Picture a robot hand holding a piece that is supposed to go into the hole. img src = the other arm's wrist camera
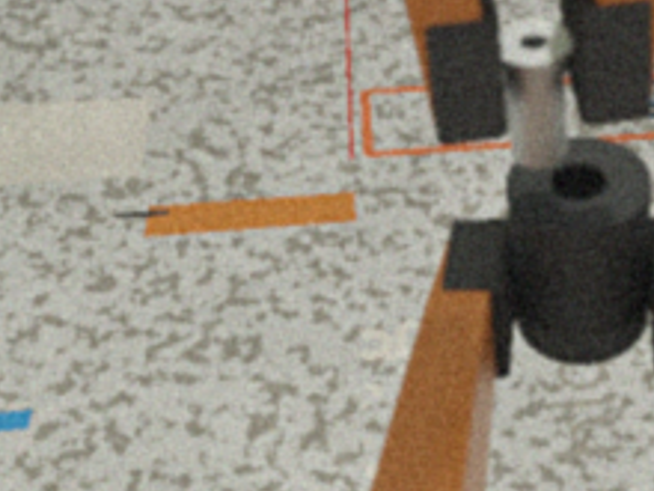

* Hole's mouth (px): [578, 181]
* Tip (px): [539, 150]
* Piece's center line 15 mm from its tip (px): [534, 58]
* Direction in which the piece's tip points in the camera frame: [0.01, 0.75, 0.67]
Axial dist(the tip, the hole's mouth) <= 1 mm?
No
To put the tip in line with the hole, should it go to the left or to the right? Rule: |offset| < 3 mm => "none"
Right
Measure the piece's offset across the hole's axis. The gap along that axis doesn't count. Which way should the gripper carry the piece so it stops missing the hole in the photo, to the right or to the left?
It should carry it to the right.
